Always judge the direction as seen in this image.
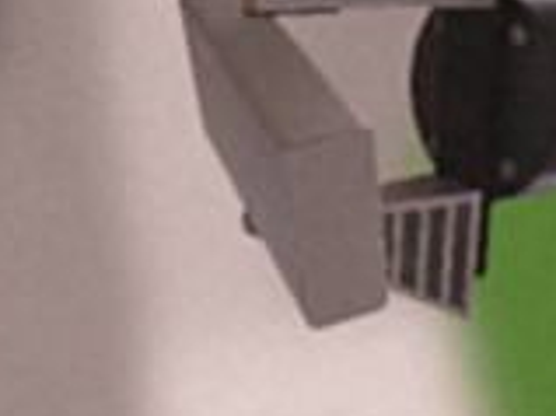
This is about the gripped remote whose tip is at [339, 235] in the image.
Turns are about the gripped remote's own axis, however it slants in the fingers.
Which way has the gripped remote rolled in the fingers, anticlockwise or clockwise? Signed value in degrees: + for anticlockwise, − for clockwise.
13
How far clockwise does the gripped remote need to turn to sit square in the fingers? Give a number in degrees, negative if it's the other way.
13
